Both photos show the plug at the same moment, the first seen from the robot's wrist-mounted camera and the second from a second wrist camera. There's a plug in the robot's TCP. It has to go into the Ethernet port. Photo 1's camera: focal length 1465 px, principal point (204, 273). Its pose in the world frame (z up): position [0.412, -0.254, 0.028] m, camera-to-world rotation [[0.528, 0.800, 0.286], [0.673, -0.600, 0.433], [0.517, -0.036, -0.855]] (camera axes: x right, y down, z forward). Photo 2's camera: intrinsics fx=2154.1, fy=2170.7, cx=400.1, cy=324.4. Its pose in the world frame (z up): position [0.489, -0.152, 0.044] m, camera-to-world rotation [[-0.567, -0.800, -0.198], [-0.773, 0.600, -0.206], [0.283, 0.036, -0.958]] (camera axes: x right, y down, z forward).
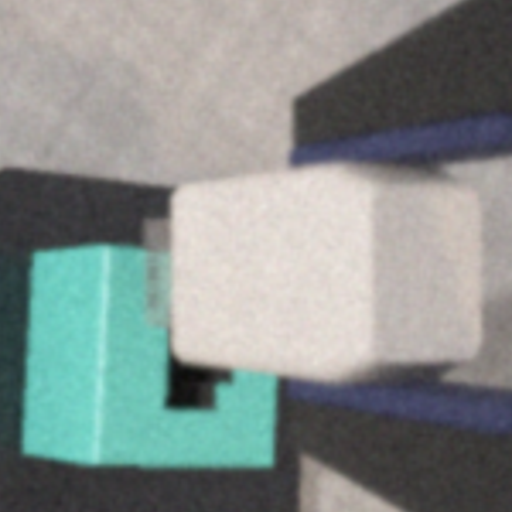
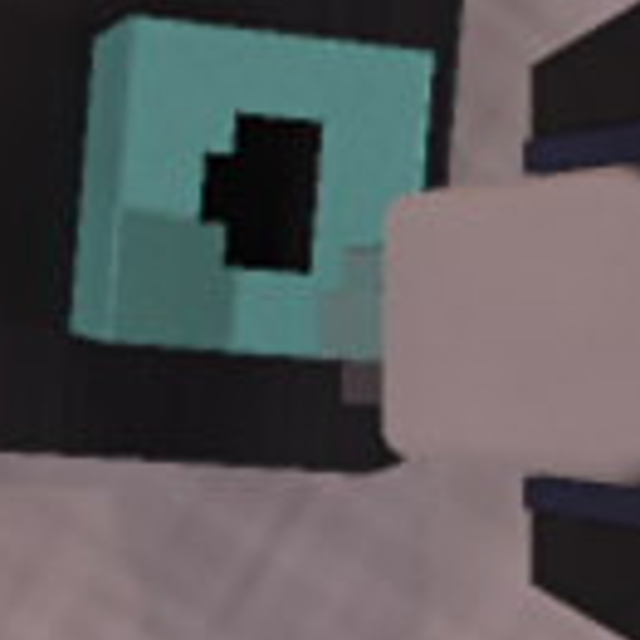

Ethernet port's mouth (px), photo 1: (192, 359)
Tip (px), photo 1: (172, 273)
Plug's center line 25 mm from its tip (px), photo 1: (271, 273)
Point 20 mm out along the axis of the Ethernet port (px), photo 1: (288, 362)
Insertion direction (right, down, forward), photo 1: [-0.52, 0.04, 0.86]
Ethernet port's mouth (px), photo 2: (273, 193)
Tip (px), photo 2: (381, 324)
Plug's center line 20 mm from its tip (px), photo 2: (497, 324)
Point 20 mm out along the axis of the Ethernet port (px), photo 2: (338, 187)
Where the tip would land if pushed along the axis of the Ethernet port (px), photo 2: (355, 321)
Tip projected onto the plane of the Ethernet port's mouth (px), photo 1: (140, 275)

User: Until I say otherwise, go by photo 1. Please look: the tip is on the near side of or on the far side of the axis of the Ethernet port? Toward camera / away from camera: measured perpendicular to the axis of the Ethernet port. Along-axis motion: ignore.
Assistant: Near side

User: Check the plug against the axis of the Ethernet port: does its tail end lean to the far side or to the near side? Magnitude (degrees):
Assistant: 7° to the near side

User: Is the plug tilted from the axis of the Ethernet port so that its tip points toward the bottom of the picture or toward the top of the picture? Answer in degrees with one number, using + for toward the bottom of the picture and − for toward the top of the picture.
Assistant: -2

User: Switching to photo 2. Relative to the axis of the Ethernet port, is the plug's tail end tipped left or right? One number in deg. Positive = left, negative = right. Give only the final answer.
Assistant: -7

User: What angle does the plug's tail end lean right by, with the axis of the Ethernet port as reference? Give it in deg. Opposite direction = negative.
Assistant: 7

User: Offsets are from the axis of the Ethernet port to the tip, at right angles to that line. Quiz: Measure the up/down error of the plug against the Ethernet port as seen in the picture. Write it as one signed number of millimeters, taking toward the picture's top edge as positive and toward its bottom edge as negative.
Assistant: -10 mm
